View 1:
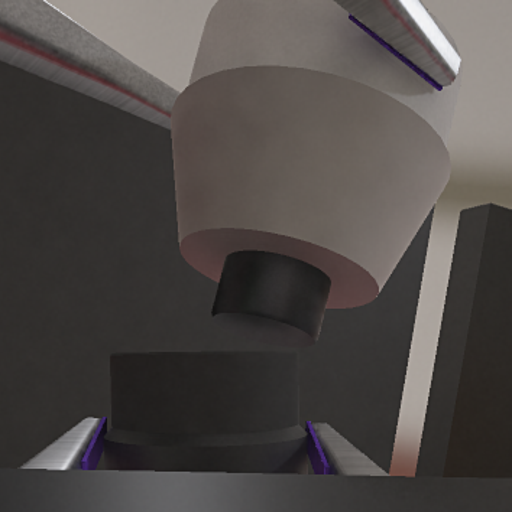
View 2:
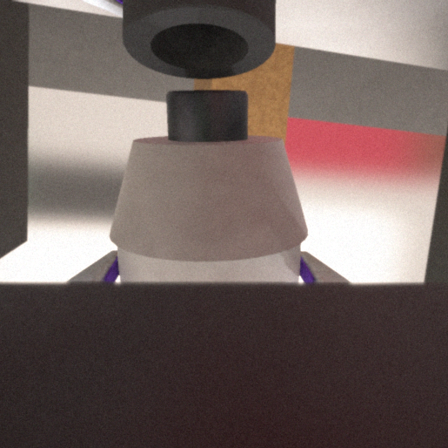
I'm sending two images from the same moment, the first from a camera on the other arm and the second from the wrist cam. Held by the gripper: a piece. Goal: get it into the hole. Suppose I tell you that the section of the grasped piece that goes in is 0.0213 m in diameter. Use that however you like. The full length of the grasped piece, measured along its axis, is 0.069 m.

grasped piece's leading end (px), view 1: [263, 331]
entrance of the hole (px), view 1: [204, 352]
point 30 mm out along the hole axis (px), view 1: [202, 183]
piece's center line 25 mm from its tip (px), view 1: [293, 211]
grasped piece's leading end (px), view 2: [207, 91]
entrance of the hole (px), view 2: [199, 49]
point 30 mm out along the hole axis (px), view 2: [199, 182]
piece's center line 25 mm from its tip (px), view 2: [208, 187]
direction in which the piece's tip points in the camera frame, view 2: [-0.01, -0.95, -0.32]
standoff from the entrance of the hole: 4.0 mm
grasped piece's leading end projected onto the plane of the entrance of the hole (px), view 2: [207, 75]
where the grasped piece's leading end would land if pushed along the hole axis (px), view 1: [263, 351]
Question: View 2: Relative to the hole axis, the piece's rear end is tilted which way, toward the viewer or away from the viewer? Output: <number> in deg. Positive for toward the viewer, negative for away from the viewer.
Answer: -18.4
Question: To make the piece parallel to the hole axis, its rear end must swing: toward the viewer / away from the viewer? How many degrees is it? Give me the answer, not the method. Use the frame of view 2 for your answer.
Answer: 18.4 deg toward
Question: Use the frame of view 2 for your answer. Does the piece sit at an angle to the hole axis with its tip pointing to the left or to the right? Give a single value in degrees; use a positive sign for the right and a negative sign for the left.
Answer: -1.4
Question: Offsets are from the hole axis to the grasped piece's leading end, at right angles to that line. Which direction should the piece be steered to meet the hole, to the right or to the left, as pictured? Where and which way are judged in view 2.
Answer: It should be steered to the left.
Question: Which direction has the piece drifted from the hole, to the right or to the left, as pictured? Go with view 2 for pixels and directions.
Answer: It has drifted to the right.
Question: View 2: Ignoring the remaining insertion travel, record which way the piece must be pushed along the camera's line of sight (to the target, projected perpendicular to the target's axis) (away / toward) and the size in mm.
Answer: Toward, 14.3 mm
